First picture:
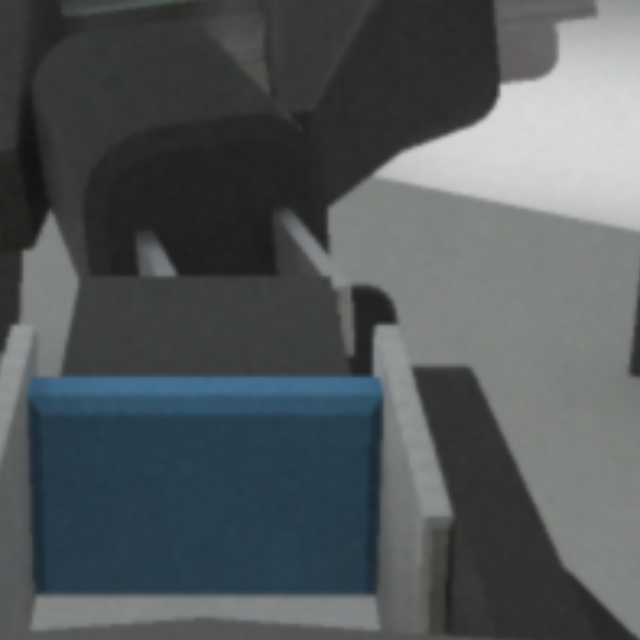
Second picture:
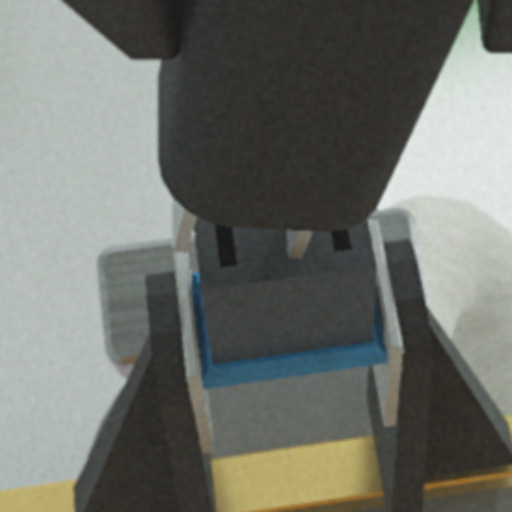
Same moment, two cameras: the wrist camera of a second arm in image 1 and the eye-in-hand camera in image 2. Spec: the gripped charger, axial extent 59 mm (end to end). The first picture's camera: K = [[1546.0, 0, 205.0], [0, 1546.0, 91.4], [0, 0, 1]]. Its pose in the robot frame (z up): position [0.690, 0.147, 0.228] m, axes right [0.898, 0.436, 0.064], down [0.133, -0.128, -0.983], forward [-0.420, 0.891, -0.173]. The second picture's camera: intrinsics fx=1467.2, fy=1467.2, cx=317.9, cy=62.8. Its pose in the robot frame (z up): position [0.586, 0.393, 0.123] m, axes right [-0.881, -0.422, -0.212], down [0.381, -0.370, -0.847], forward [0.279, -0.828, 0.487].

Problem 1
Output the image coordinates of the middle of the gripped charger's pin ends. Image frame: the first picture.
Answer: (269, 337)
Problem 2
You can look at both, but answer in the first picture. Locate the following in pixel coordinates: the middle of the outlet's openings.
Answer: (205, 344)
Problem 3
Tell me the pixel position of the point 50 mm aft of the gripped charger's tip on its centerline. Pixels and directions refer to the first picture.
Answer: (148, 145)
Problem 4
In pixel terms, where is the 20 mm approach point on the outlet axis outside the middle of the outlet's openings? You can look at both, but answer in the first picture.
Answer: (205, 250)
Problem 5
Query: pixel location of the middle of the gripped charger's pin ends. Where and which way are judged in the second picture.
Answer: (236, 232)
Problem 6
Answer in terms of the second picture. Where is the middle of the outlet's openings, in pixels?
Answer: (282, 232)
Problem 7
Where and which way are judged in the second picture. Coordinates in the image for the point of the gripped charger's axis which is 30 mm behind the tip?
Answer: (290, 68)
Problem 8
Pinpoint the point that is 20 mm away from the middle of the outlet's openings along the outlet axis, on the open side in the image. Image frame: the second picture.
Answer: (276, 135)
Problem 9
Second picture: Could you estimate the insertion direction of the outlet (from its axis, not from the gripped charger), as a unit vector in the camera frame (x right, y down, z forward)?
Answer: [0.01, 0.58, 0.82]
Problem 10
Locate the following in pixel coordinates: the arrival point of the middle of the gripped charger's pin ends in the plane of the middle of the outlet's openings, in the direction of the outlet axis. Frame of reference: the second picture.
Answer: (237, 239)
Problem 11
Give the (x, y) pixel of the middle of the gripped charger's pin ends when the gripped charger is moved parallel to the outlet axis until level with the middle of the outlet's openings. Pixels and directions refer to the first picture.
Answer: (270, 346)
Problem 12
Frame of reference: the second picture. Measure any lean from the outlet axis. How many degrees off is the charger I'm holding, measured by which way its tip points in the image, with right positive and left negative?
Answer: -13°
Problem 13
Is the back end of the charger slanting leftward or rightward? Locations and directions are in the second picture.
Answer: It slants rightward.
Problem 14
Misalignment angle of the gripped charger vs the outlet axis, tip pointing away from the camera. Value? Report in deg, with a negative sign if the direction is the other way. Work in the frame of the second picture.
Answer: -1
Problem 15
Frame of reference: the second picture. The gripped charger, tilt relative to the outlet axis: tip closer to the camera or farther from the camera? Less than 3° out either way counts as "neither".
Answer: neither
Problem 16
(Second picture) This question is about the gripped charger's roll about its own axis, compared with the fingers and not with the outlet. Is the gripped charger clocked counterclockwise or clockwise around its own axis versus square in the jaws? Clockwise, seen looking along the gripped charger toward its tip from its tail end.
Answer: Counterclockwise
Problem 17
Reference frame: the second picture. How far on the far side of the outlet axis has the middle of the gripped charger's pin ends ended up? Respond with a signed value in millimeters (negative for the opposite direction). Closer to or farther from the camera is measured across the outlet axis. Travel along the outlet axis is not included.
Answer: -0.4
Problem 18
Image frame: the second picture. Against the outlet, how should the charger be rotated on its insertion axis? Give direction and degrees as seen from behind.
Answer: Anticlockwise 5°
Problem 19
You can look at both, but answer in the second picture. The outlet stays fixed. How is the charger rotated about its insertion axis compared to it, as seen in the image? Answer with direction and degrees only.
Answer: clockwise 5 degrees
